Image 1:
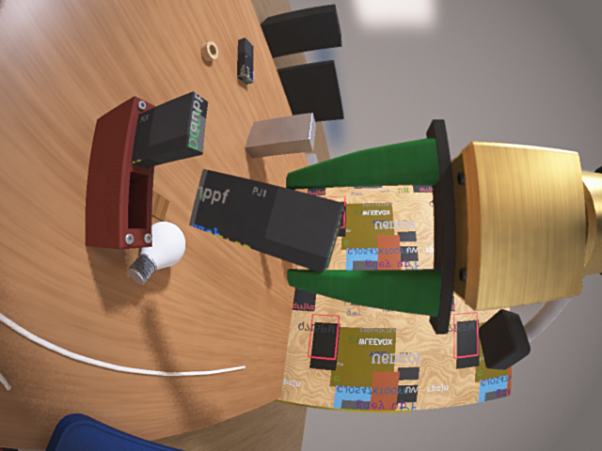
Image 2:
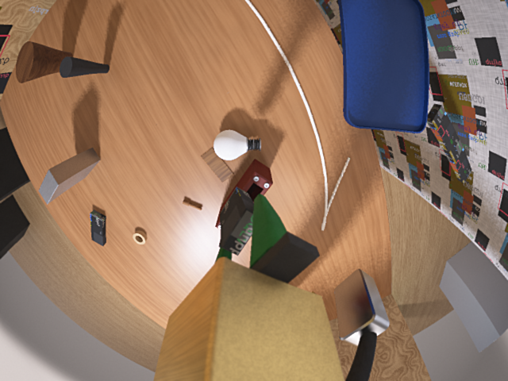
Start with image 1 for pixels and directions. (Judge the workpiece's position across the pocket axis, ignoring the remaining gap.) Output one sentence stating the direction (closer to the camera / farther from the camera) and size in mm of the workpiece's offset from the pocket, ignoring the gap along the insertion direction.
The workpiece is 18.8 mm farther from the camera.
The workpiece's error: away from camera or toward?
Away from the camera.
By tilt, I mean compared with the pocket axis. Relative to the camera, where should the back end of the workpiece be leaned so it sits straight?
Away from the camera
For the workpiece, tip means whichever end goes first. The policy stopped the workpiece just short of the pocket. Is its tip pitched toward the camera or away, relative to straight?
Its tip is pitched away from the camera.
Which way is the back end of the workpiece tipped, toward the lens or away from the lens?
Toward the lens
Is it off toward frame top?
No
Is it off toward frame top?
No
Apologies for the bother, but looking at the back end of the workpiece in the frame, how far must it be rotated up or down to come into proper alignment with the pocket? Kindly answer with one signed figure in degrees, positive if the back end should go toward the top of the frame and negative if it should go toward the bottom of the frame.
+17°
